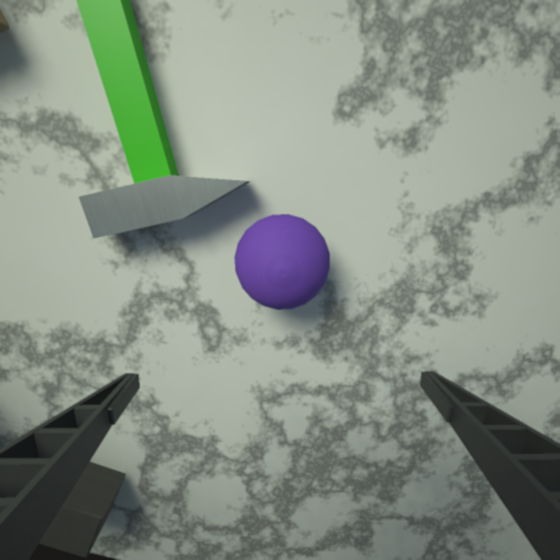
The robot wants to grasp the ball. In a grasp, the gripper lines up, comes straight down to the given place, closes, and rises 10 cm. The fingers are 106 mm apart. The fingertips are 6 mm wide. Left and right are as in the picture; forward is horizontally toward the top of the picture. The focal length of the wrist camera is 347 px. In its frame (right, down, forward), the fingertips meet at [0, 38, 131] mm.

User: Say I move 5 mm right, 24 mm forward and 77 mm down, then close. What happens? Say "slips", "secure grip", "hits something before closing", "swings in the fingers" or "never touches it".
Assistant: slips

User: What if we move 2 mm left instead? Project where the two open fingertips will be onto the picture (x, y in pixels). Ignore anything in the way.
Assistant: [135, 380] and [415, 378]

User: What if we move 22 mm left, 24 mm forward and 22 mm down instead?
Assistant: [101, 301] and [352, 300]

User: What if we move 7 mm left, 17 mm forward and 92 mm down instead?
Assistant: [182, 277] and [353, 276]

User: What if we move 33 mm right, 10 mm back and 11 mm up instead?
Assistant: [225, 420] and [522, 418]

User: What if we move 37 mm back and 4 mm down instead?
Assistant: [152, 456] and [407, 453]

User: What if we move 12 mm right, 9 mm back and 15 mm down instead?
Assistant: [184, 379] and [431, 377]

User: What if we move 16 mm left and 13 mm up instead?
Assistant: [78, 400] and [388, 397]

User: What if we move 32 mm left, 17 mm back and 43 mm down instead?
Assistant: [111, 366] and [320, 365]
